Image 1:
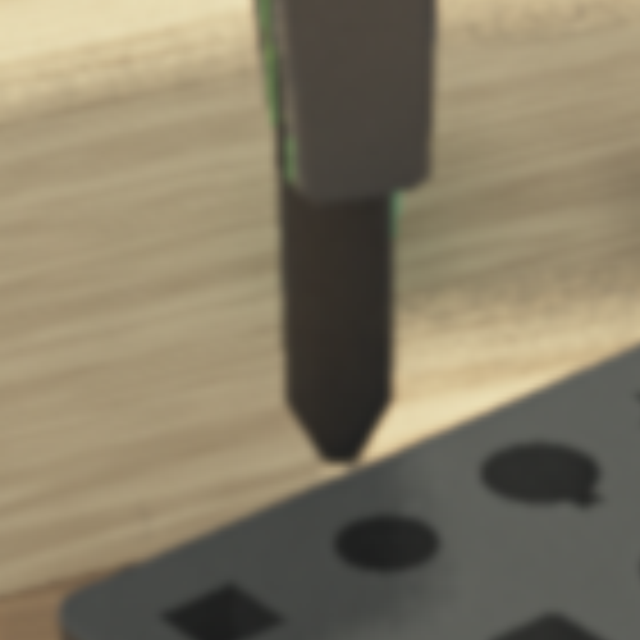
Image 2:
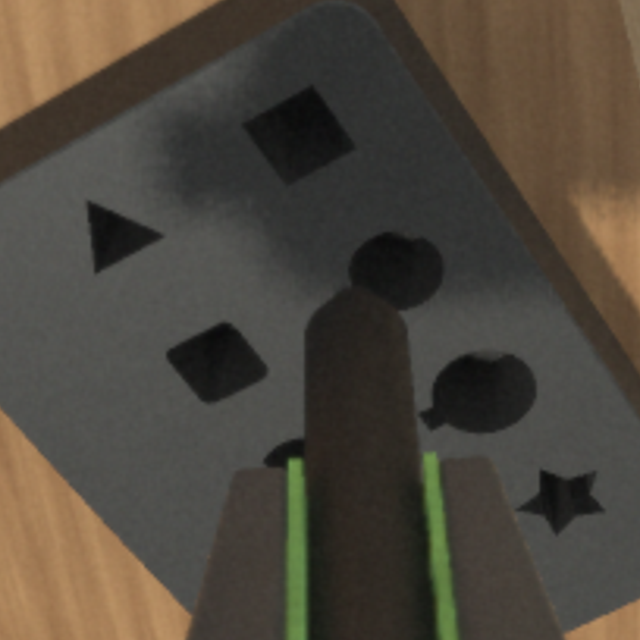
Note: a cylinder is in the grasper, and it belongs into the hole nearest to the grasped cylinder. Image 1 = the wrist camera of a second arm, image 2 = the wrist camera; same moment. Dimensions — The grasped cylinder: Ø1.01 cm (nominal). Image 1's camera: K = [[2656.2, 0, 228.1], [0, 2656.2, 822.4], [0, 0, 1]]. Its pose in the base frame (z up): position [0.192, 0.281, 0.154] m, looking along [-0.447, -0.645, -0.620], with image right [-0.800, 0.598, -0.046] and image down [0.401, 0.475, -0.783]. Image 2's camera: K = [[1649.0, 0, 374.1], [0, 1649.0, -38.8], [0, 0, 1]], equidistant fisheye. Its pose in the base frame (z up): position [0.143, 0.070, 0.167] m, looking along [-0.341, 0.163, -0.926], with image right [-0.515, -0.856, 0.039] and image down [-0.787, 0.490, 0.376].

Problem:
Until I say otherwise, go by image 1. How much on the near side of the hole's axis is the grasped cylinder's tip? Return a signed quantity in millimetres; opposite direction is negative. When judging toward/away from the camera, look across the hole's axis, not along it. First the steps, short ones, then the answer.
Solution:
Image 1: tip at (341, 455), hole at (386, 543)
Image 2: tip at (354, 303), hole at (396, 271)
Let g be the gap along the axis, d the offset away from image 1's camera, and s the offset to the right in image 1
s ≈ -4.1 mm
In image 1 it looks 8.1 mm out along the axis: 0.84 g + 0.54 d + 0.01 s = 8.1
In image 2 it looks -4.5 mm across the axis (right is positive): 0.98 d - 0.22 s = -4.5
Solving: g = 13.2 mm, d = -5.5 mm
So: 5.5
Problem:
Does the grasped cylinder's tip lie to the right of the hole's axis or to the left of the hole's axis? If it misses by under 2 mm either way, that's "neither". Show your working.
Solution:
Tip at (341, 455), hole at (386, 543)
Gap along the axis ≈ 13.1 mm
Pushed straight in, it lands at (344, 575)
Its miss has a component of 43.2 px left
Scale that way ≈ 10.51 px/mm
Offset = 43.2 / 10.51 = 4.1 mm
So: Left
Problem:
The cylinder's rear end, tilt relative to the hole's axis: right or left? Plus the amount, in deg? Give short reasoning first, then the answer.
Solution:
Tip at (341, 455)
20 mm back along its center line: (336, 254)
If it were straight, that would be at (336, 254)
The difference has a component of 0.0 px right
At about 11.53 px/mm, that's 0.0 / 11.53 = 0.0 mm
Its rear end leans asin(0.0 / 20) = 0° that way
So: 0 degrees
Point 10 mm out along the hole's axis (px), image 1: (385, 452)
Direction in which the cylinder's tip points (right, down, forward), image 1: [0.05, 0.78, 0.62]
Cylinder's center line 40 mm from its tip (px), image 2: (368, 577)
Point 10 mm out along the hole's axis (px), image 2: (401, 323)
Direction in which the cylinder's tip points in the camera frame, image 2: [-0.04, -0.38, 0.93]
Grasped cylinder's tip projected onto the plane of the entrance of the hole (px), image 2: (350, 235)
